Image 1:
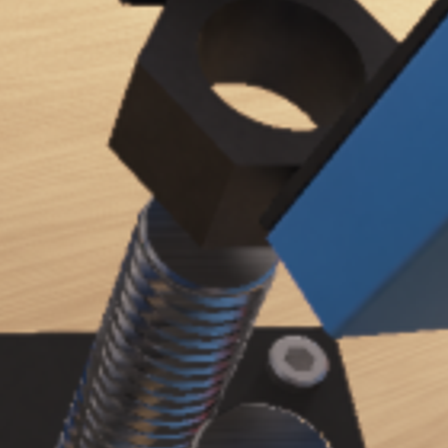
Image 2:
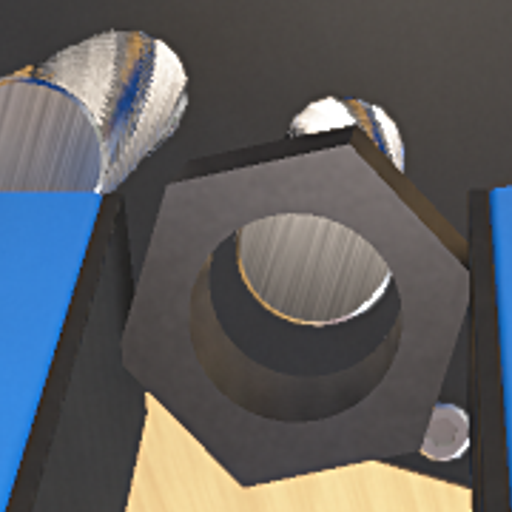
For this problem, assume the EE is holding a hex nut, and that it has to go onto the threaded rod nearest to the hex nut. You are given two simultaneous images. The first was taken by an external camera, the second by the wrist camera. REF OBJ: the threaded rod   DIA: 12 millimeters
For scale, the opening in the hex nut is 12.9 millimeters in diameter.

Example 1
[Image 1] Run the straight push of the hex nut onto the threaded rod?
Yes. It's lined up and straight, so push it straight on.
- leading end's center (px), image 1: (247, 148)
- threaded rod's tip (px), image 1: (212, 233)
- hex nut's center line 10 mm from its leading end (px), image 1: (281, 63)
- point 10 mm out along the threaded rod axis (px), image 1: (243, 153)
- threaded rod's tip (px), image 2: (315, 247)
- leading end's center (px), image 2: (306, 282)
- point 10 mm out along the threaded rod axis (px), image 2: (307, 277)
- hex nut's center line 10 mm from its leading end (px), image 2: (295, 318)
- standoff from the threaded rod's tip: 10.5 mm
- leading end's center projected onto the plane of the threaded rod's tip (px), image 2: (315, 250)
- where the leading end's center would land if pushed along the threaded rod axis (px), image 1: (214, 232)
